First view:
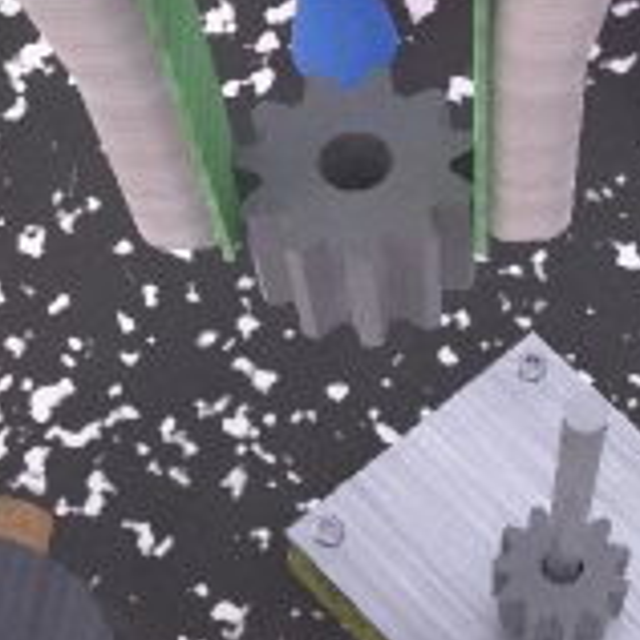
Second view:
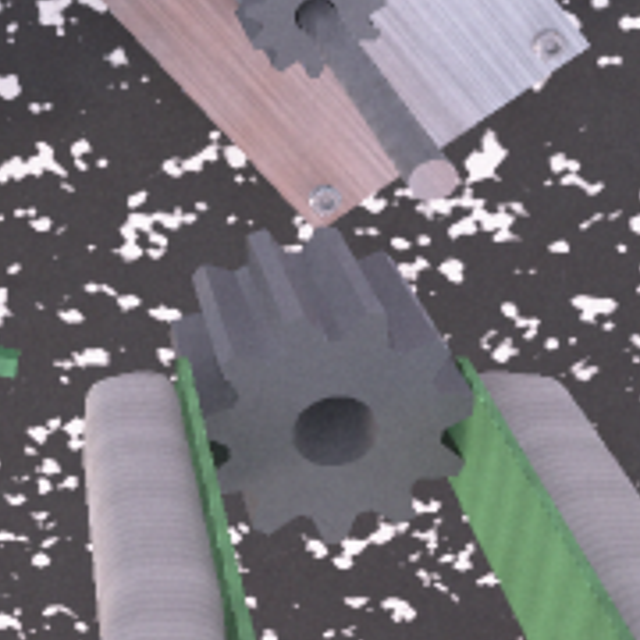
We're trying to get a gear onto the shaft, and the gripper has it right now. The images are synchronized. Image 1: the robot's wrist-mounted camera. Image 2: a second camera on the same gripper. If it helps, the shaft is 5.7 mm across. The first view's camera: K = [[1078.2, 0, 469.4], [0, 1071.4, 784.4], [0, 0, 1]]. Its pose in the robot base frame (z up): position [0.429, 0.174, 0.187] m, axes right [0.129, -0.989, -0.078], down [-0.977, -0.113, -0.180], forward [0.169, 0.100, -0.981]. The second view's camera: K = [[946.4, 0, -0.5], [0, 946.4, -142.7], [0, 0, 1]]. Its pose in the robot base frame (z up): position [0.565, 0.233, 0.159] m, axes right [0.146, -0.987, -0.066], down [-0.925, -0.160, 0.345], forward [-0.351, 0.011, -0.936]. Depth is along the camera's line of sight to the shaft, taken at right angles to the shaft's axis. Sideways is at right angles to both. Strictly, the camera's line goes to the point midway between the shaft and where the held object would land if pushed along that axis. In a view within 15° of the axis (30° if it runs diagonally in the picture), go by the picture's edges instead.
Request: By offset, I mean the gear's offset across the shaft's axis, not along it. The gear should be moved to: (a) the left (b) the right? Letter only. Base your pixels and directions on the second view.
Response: b
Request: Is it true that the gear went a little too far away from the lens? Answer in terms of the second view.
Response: No
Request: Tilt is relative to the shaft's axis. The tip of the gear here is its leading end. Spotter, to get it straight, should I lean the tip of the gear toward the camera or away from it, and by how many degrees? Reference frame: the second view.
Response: Toward the camera, 2.2°
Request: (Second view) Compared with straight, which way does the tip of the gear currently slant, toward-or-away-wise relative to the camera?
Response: Away from the camera
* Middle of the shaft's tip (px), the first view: [586, 411]
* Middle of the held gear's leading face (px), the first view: [366, 252]
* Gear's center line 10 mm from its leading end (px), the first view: [355, 169]
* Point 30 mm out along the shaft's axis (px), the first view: [615, 230]
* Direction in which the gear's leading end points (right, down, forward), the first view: [0.00, 0.29, 0.96]
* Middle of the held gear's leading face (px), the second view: [293, 332]
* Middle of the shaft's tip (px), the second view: [433, 180]
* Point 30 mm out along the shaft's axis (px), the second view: [583, 392]
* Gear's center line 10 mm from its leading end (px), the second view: [331, 422]
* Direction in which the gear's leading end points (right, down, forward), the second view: [-0.01, -0.24, 0.97]
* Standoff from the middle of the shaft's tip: 2.5 cm
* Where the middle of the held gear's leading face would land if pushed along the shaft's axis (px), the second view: [228, 165]
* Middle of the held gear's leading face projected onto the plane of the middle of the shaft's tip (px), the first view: [388, 400]
